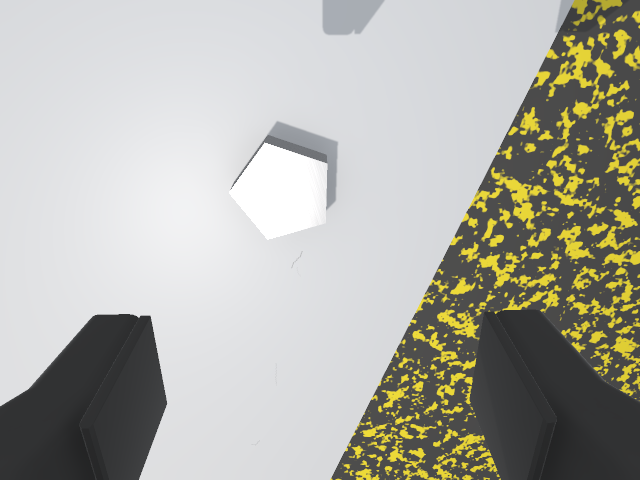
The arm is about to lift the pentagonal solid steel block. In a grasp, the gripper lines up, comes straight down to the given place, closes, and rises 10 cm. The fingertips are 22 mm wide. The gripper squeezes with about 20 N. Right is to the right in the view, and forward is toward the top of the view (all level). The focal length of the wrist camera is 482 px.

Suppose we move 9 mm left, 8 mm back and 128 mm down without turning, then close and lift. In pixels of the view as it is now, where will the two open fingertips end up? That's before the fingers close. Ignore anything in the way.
(225, 184) and (365, 183)

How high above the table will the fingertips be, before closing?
4 mm

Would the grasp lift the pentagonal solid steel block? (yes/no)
yes

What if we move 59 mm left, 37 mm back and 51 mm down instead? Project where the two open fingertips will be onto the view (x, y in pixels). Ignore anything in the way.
(41, 348) and (232, 345)

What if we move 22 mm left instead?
(46, 361) and (363, 357)
